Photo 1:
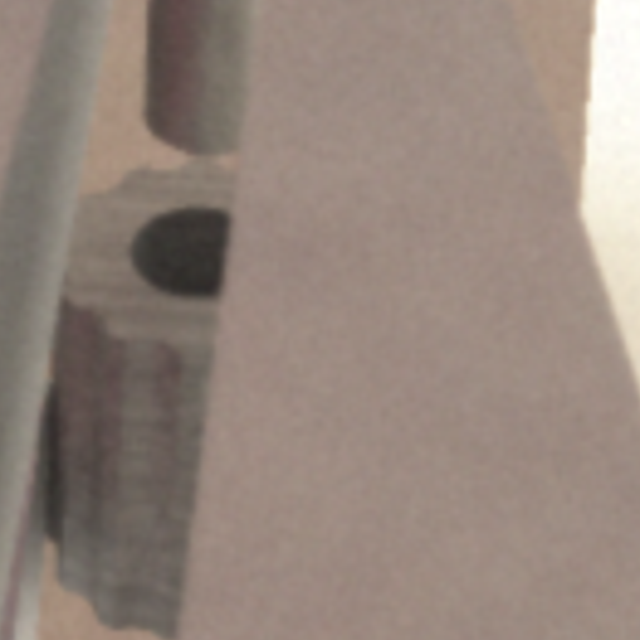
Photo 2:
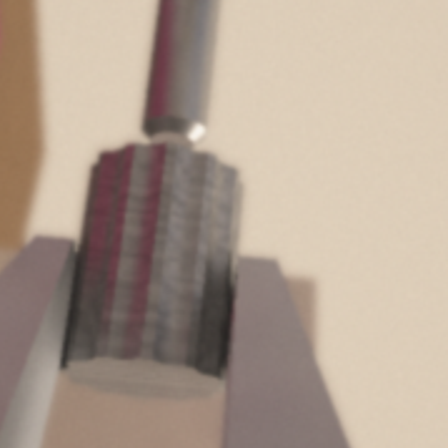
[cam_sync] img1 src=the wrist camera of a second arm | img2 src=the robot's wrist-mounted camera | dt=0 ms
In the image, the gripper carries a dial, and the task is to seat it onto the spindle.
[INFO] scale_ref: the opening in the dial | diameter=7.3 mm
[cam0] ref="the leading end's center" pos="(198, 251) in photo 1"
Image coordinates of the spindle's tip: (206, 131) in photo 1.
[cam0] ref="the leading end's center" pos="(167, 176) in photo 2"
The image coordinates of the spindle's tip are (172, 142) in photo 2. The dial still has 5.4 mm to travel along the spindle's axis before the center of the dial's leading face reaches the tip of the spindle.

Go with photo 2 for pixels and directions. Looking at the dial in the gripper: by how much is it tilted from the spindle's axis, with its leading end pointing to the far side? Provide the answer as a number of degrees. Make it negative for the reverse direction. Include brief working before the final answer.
Leading end at (167, 176)
20 mm back along its center line: (143, 373)
If it were straight, that would be at (143, 373)
The difference has a component of 0.0 px to the far side
At about 2.66 px/mm, that's 0.0 / 2.66 = 0.0 mm
Its back end leans asin(0.0 / 20) = 0° that way
=> 0
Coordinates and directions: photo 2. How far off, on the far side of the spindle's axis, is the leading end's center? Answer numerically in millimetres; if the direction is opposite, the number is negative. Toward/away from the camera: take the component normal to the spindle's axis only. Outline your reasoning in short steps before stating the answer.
Photo 2: leading end at (167, 176), spindle at (172, 142)
Photo 1: leading end at (198, 251), spindle at (206, 131)
Let g be the gap along the axis, d the offset away from photo 2's camera, and s the offset to the right in photo 2
s ≈ -0.1 mm
In photo 2 it looks 3.4 mm out along the axis: 0.9 g + 0.44 d = 3.4
In photo 1 it looks 6.4 mm out along the axis: 0.79 g - 0.61 d = 6.4
Solving: g = 5.5 mm, d = -3.4 mm
=> -3.4
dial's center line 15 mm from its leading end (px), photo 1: (185, 457)
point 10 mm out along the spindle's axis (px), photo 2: (161, 231)
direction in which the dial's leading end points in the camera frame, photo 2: [0.08, -0.92, 0.38]
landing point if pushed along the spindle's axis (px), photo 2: (173, 127)
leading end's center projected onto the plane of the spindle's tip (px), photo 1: (203, 170)
